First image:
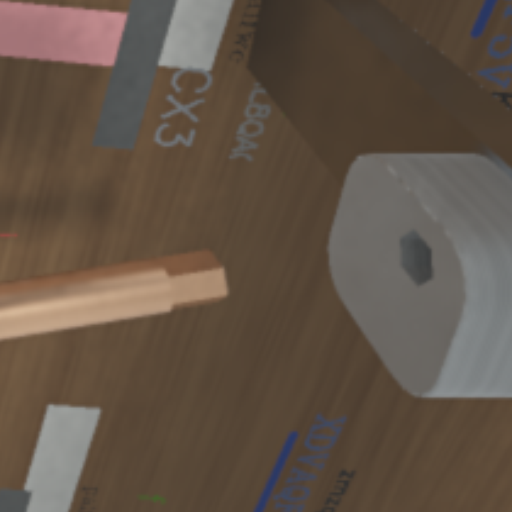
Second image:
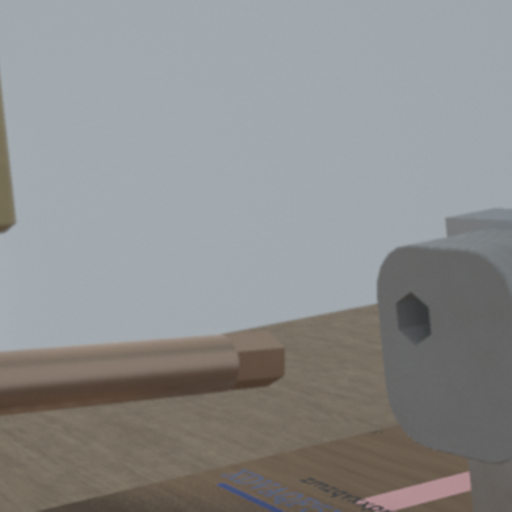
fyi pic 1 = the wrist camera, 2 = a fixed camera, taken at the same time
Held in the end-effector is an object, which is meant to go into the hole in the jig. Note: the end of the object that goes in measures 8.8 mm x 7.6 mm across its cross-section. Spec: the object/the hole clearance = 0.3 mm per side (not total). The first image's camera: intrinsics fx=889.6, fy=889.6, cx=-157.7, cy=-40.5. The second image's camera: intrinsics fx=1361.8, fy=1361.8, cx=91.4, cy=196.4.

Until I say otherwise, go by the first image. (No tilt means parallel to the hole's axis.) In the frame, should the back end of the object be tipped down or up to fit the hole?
up
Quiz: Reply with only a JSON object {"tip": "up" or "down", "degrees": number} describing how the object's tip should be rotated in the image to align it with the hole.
{"tip": "down", "degrees": 8}
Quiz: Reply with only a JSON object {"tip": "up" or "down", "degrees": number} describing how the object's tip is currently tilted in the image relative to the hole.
{"tip": "up", "degrees": 8}
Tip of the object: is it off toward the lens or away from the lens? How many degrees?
Away from the lens, 3°
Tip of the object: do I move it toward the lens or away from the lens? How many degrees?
Toward the lens, 3°
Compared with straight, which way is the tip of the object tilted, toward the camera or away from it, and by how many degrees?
Away from the camera, 3°
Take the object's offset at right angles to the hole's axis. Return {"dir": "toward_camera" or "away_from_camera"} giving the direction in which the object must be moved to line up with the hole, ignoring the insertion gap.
{"dir": "toward_camera"}
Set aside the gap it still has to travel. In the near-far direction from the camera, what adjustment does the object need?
Move it nearer the camera.
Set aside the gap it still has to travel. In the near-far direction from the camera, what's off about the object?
It's too far from the camera.
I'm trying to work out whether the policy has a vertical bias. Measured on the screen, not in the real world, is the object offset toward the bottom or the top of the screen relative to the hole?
Bottom
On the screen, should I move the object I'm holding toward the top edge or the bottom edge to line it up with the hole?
top
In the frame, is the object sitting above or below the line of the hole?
Below
